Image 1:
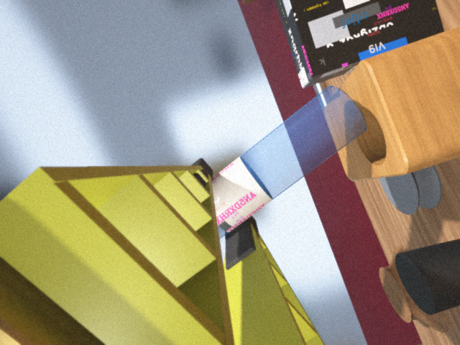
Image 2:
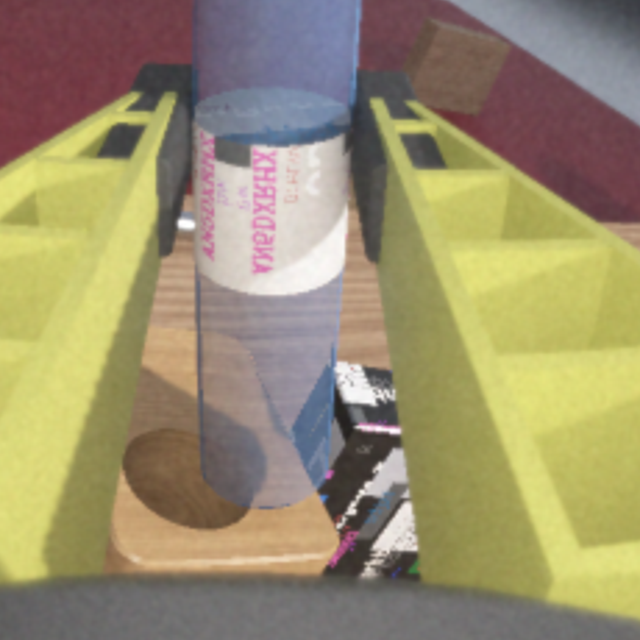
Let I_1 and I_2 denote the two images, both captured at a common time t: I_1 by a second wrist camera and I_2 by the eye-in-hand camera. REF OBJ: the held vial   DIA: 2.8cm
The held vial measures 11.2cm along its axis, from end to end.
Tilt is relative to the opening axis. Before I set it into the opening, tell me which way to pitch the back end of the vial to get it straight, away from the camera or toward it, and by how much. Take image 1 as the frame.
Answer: Toward the camera by 5°
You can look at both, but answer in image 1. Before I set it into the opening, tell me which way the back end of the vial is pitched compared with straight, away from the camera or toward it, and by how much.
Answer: Away from the camera by 5°
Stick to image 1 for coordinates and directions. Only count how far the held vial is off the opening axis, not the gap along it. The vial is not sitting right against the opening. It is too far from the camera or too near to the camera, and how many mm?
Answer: Too far from the camera, by 1.7 mm.
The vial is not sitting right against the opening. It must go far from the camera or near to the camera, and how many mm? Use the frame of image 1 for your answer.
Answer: Near to the camera, by 1.7 mm.
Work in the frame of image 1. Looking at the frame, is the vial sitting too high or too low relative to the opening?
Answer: Too high
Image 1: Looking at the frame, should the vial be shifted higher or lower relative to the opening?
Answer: Lower
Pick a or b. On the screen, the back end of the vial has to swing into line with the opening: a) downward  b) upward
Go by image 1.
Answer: b
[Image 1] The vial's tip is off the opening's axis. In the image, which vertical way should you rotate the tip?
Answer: Down
